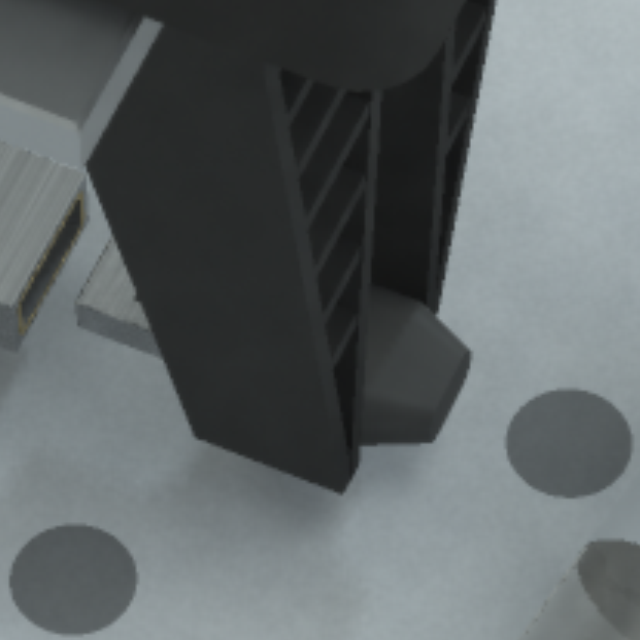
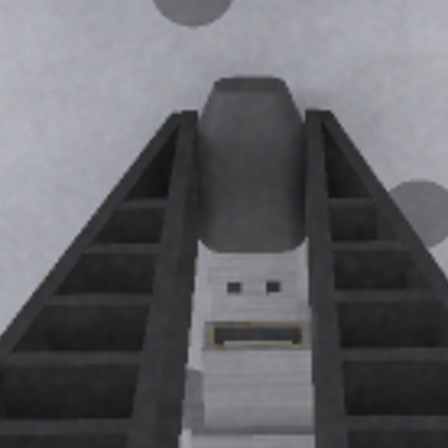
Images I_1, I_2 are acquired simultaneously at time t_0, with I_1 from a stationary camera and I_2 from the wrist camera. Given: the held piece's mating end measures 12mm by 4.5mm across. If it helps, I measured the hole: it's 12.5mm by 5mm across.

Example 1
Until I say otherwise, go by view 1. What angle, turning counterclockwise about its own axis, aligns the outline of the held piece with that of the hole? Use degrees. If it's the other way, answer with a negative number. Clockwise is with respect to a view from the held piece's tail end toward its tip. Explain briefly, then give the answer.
Across its tip, its midline runs from (75, 314) to (130, 213)
Matched to the hole, that would run from (75, 314) to (130, 213)
So it's rolled about 0°
=> 0
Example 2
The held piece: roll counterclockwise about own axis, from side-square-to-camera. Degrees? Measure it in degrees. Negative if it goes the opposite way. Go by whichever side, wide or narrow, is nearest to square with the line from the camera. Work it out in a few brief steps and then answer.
Across its tip, its midline runs from (75, 314) to (130, 213)
Square to the camera, that would run from (79, 324) to (126, 203)
So it's rolled about 29° clockwise
=> -29
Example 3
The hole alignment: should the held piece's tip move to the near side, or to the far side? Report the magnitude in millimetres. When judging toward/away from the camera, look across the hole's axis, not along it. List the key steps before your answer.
View 1: tip at (103, 263), hole at (51, 263)
View 2: tip at (254, 314), hole at (257, 335)
Let g be the gap along the axis, d the offset away from view 1's camera, and s the offset downward in view 1
s ≈ -1.7 mm
In view 1 it looks 4.5 mm out along the axis: 0.97 g + 0.26 d = 4.5
In view 2 it looks -0.4 mm across the axis (right is positive): -0.46 d + 0.89 s = -0.4
Solving: g = 5.3 mm, d = -2.4 mm
=> 2.4 mm to the far side
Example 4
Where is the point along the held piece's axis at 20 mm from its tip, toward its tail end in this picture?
(301, 339)
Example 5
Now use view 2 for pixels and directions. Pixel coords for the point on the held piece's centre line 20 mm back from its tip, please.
(251, 186)
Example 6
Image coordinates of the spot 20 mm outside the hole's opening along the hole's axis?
(255, 211)
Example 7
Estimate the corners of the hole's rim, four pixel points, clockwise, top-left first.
(214, 326), (301, 325), (301, 344), (213, 345)
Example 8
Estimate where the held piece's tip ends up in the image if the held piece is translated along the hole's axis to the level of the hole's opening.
(255, 346)
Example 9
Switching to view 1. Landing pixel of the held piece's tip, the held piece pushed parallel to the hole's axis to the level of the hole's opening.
(51, 244)
